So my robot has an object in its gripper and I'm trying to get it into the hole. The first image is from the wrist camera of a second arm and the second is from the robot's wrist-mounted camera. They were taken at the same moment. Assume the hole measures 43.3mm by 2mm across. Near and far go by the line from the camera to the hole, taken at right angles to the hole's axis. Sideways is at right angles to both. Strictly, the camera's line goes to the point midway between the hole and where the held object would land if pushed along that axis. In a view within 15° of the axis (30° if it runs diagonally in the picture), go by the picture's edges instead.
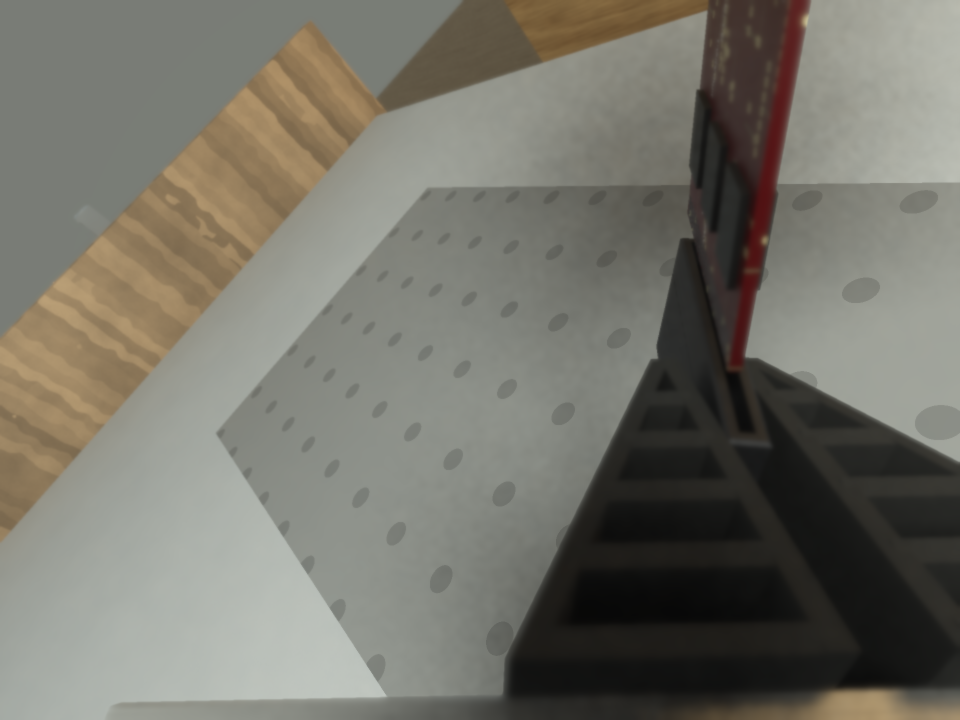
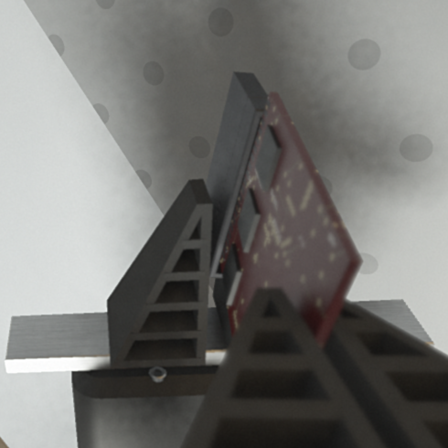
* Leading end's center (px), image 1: (709, 279)
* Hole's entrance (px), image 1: (717, 320)
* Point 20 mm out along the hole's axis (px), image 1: (757, 187)
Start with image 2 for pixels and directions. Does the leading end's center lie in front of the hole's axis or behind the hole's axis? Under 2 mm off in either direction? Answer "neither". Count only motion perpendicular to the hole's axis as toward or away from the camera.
In front
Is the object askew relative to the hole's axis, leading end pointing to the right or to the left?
Right
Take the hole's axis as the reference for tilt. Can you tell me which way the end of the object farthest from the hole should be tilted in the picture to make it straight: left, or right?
Right
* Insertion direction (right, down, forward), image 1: [0.00, 0.76, 0.65]
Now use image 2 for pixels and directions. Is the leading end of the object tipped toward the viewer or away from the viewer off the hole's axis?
Away
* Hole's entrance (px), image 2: (239, 203)
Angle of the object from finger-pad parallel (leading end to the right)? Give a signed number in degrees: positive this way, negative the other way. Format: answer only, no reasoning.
+6
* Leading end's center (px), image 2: (246, 184)
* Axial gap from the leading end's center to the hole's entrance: 2.6 mm
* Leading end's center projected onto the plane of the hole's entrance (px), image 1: (705, 293)
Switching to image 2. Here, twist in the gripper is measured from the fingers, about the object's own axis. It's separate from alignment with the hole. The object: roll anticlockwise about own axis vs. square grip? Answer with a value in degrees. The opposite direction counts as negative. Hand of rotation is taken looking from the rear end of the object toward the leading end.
-5
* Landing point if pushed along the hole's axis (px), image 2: (243, 178)
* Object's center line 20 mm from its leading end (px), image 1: (727, 142)
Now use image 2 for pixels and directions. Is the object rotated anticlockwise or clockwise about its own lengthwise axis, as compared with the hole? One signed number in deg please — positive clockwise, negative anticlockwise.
+1
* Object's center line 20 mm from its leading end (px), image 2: (258, 228)
